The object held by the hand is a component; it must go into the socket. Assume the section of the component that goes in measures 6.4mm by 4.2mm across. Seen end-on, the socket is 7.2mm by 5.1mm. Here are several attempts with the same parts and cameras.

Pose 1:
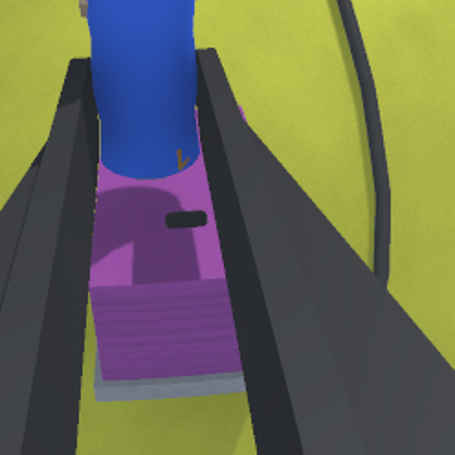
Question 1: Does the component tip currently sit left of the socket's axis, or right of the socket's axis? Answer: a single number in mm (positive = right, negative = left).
-5.9

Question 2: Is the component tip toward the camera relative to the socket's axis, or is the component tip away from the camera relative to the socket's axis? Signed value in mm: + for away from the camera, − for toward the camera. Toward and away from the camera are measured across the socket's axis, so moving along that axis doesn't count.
8.3

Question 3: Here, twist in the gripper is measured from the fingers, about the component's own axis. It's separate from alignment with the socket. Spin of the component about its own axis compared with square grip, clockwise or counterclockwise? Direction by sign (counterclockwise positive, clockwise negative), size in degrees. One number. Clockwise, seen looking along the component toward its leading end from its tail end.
0.0

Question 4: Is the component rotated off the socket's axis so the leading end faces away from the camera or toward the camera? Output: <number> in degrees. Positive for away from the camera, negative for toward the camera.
9.3

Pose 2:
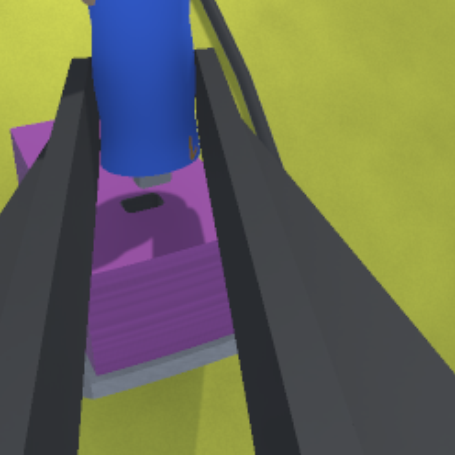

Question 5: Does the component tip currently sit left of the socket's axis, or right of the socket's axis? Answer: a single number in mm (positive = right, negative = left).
2.2

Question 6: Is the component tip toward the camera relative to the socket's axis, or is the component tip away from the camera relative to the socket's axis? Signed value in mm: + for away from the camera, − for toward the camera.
-0.7

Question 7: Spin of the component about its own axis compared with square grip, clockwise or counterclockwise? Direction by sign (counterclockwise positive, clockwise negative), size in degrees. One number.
22.1

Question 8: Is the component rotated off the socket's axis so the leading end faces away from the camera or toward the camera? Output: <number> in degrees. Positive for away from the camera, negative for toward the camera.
-2.4

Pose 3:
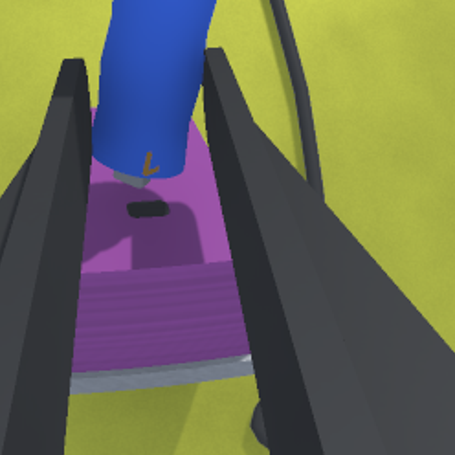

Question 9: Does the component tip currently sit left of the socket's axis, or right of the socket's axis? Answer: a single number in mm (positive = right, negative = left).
-3.1

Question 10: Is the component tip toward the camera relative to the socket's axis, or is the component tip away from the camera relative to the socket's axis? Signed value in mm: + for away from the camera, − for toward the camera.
3.6

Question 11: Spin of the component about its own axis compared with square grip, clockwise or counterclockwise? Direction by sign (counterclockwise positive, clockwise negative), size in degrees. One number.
-29.6

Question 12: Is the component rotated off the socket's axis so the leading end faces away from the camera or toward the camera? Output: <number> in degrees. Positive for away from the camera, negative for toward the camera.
-1.4

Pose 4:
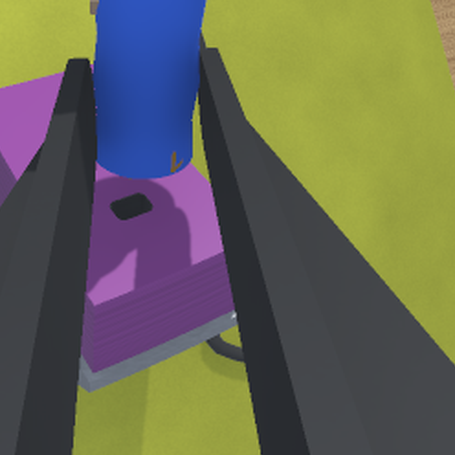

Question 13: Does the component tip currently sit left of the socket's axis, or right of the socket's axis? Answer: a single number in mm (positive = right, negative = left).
1.5

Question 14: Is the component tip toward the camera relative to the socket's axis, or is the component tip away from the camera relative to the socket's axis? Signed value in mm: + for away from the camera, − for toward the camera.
4.3

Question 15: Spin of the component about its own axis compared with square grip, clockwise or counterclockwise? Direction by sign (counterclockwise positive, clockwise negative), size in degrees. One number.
-0.6

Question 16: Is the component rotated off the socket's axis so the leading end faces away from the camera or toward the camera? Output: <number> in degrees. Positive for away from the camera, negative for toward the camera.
-1.8
